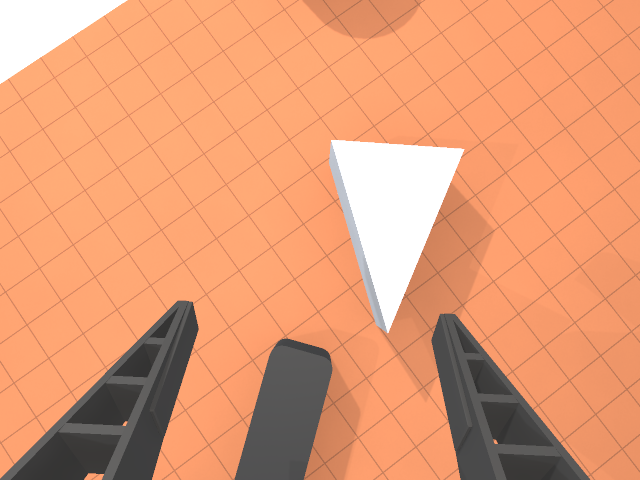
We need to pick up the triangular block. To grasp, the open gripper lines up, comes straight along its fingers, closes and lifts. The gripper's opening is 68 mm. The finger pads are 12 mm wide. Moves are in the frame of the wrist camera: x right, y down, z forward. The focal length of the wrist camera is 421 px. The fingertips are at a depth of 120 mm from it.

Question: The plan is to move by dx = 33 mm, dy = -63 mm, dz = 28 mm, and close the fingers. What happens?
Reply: The fingers miss it, and close on air.

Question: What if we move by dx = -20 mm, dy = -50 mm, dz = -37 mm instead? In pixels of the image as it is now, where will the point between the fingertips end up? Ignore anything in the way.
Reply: [213, 101]

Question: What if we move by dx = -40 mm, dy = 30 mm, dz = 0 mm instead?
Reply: [173, 426]

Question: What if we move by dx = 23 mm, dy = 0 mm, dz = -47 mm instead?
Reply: [443, 373]

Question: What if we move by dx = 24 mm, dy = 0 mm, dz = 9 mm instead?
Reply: [393, 315]

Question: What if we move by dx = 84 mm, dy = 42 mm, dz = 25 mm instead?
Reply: [560, 429]

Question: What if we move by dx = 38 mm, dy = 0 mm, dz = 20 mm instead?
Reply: [430, 309]
